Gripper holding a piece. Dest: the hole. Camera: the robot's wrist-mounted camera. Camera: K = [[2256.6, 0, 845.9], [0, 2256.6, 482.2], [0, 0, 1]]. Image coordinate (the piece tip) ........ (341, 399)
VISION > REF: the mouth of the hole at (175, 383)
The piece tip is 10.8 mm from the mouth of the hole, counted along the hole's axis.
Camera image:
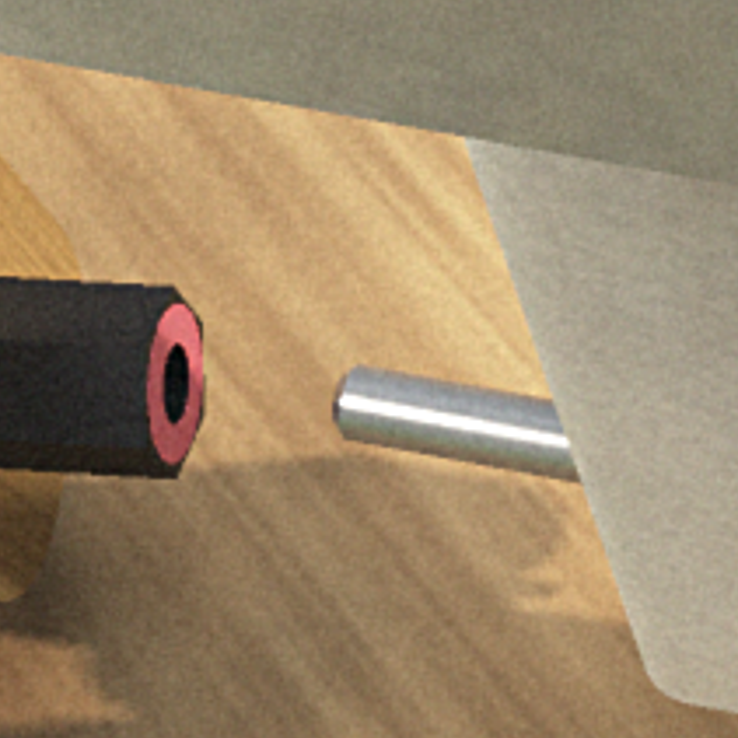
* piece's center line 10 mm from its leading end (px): (531, 434)
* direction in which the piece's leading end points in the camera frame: [-0.98, -0.18, 0.06]
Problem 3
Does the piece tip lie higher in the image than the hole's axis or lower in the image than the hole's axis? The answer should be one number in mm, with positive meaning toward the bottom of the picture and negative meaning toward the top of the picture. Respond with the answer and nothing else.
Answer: 0.3
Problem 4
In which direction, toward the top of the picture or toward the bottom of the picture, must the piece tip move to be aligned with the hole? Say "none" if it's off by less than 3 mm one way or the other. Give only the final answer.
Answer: none
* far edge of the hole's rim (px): (189, 384)
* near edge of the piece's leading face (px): (333, 399)
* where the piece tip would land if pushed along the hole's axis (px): (132, 387)
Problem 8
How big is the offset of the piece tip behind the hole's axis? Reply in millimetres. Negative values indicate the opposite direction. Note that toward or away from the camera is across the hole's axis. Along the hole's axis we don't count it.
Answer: -6.5
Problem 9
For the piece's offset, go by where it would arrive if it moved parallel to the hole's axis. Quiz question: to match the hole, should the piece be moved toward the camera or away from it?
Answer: Away from it
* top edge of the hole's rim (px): (177, 342)
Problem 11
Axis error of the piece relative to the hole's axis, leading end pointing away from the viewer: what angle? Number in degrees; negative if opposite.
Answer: 1
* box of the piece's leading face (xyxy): [332, 372, 350, 426]
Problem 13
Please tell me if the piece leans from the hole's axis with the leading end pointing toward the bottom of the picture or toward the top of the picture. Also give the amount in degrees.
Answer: 7 degrees up
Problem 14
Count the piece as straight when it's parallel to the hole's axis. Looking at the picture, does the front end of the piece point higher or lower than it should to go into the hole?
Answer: higher
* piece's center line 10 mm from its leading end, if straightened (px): (535, 410)
